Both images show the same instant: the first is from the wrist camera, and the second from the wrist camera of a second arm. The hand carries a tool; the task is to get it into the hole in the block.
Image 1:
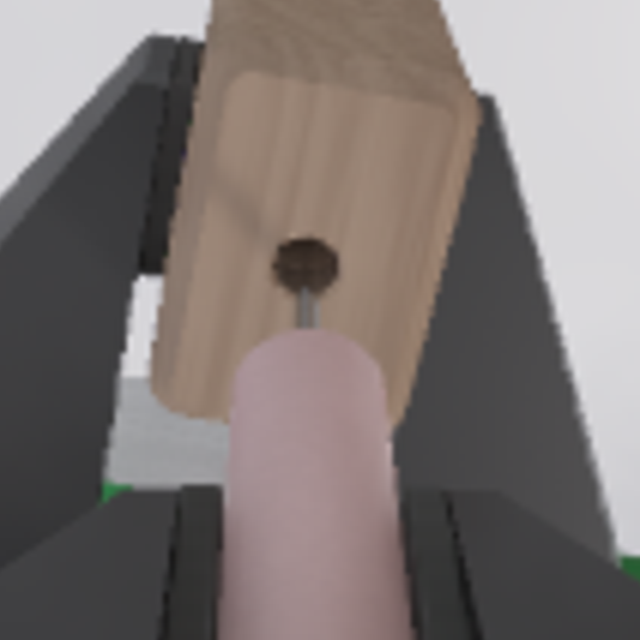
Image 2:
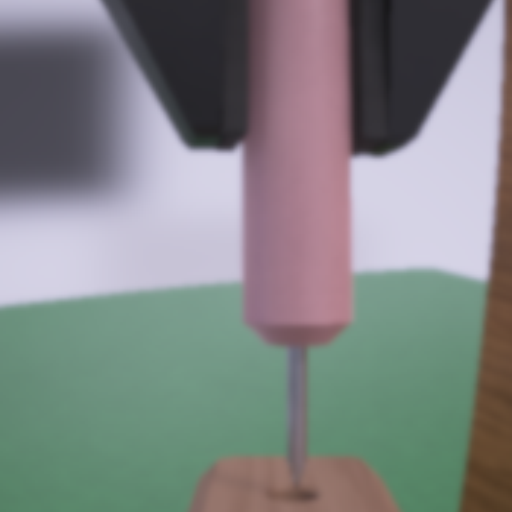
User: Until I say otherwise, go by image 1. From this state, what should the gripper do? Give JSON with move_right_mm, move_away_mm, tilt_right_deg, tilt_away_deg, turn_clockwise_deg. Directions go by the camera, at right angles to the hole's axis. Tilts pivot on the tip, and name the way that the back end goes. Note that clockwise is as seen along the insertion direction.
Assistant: {"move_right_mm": 0.1, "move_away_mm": -1.3, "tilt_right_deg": 0, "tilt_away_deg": 0, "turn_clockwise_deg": 0}
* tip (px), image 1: (305, 289)
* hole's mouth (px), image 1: (306, 269)
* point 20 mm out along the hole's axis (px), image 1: (311, 409)
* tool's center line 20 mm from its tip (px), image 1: (309, 433)
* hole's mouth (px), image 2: (293, 493)
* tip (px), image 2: (296, 488)
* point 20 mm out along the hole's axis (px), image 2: (295, 277)
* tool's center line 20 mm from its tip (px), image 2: (297, 268)
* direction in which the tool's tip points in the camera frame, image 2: [0.00, 0.99, 0.15]
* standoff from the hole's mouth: 0.8 mm
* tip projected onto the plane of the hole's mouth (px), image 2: (296, 496)
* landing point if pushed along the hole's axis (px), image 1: (305, 284)

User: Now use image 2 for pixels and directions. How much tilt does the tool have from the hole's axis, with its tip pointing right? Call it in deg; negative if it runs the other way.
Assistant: 0
